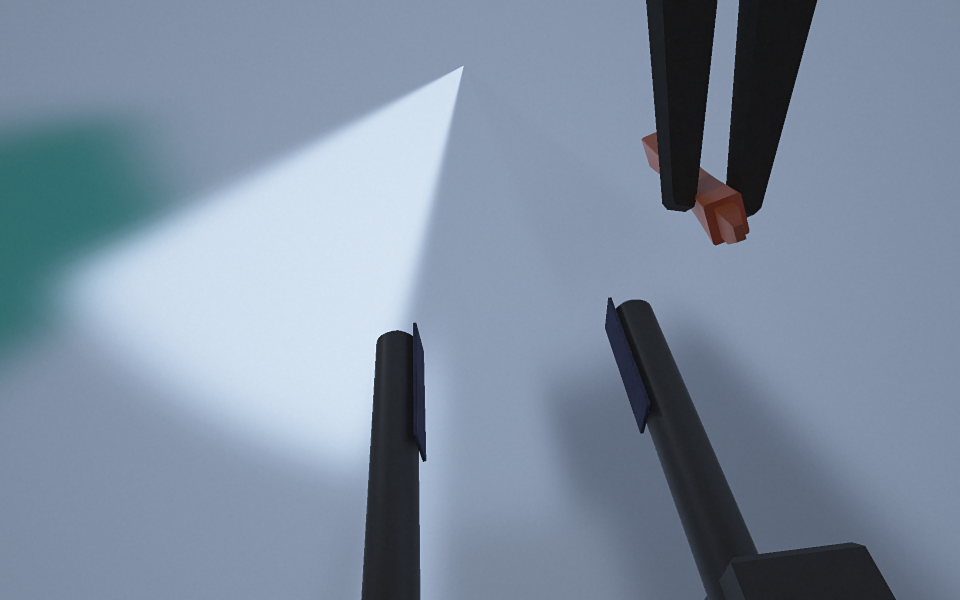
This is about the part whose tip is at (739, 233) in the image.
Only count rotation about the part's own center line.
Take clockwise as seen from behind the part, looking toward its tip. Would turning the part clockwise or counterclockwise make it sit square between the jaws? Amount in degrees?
counterclockwise, 31°
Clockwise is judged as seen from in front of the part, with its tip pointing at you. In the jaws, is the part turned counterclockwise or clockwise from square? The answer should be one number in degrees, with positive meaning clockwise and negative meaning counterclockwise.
-31
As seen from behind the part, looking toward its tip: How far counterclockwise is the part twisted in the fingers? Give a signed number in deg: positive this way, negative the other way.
-31
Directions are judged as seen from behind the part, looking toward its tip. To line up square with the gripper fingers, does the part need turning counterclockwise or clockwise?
counterclockwise
